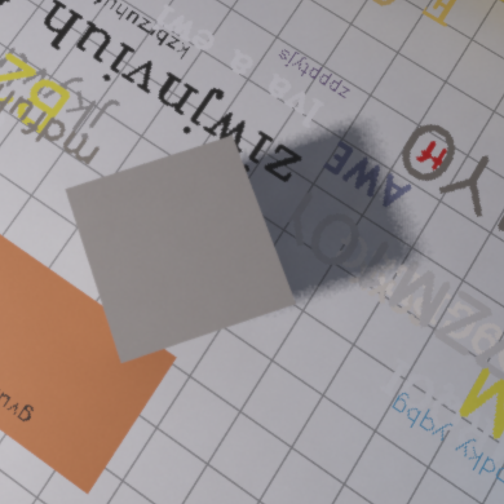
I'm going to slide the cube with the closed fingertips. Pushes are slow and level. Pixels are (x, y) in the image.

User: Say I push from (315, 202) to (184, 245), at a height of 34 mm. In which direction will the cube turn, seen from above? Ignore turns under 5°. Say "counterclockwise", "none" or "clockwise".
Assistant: none
